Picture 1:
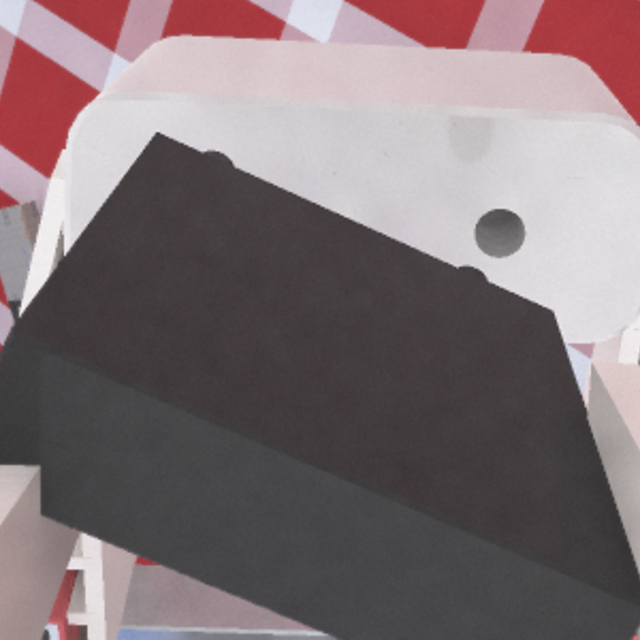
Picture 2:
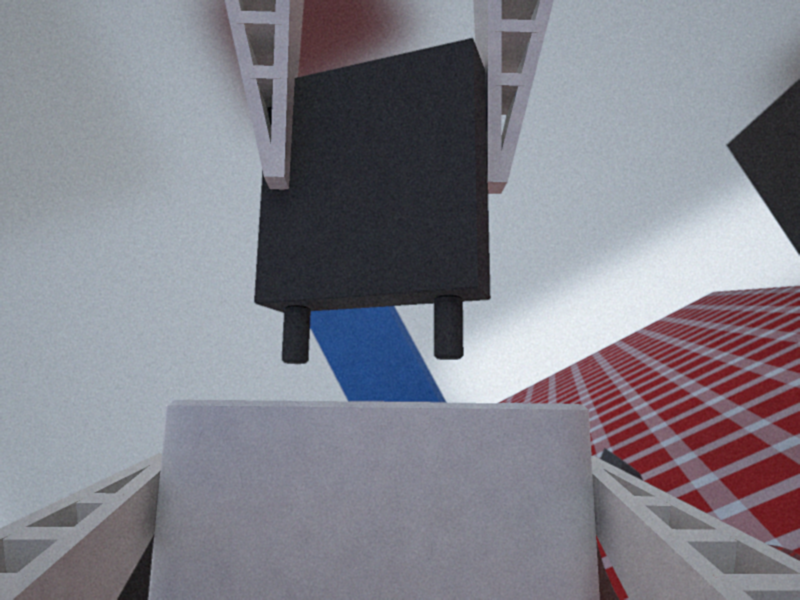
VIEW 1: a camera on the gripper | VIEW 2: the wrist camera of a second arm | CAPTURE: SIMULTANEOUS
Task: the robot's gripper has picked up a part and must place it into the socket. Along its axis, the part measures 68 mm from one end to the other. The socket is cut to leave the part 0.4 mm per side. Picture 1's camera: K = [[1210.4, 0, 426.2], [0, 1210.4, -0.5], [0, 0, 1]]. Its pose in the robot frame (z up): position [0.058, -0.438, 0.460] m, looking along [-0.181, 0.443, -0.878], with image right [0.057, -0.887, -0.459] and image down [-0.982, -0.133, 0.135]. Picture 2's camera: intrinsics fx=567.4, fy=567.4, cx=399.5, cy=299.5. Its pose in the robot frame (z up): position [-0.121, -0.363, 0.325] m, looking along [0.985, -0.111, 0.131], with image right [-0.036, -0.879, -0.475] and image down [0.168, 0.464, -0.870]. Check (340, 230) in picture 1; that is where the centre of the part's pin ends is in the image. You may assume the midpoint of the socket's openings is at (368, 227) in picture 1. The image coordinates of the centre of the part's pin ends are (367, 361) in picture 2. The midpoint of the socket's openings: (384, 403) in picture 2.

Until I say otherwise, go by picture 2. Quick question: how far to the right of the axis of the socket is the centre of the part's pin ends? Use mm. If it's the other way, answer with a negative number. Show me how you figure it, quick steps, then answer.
Tip at (367, 361), socket at (384, 403)
Gap along the axis ≈ 9.0 mm
Pushed straight in, it lands at (367, 403)
Its miss has a component of 17.4 px to the left
Scale that way ≈ 4.81 px/mm
Offset = 17.4 / 4.81 = 3.6 mm
Answer: -3.6
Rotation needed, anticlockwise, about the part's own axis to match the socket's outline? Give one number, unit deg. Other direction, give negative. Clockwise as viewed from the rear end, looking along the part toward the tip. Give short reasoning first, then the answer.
Across its tip, its midline runs from (283, 363) to (462, 358)
Matched to the socket, that would run from (269, 359) to (464, 362)
So it's rolled about 23° clockwise
Answer: +23
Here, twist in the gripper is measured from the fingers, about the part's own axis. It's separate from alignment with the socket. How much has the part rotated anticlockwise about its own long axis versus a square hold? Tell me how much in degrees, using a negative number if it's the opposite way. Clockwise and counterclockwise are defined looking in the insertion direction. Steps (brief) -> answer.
Across its tip, its midline runs from (283, 363) to (462, 358)
Square in the fingers, that would run from (269, 359) to (464, 362)
So it's rolled about 23° clockwise
Answer: -23
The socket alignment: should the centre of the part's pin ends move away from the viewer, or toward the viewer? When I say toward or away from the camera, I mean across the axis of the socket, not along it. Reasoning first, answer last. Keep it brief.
Picture 2: tip at (367, 361), socket at (384, 403)
Picture 1: tip at (340, 230), socket at (368, 227)
Let g be the gap along the axis, d the offset away from picture 2's camera, and s the offset to the right in picture 2
s ≈ -3.6 mm
In picture 2 it looks 8.9 mm out along the axis: 1.0 g - 0.02 d = 8.9
In picture 1 it looks 0.5 mm out along the axis: 0.33 g - 0.94 d = 0.5
Solving: g = 9.0 mm, d = 2.6 mm
Answer: toward
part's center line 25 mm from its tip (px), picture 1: (331, 308)
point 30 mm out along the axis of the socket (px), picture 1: (364, 317)
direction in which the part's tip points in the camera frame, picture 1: [-0.03, -0.15, 0.99]
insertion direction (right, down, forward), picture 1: [-0.03, -0.15, 0.99]
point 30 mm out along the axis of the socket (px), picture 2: (386, 263)
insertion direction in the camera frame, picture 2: [-0.01, 0.98, -0.20]
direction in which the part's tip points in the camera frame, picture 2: [-0.01, 0.98, -0.20]
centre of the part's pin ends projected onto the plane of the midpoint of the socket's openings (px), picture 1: (343, 208)
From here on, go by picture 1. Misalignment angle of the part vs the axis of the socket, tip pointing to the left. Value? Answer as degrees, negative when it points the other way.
0
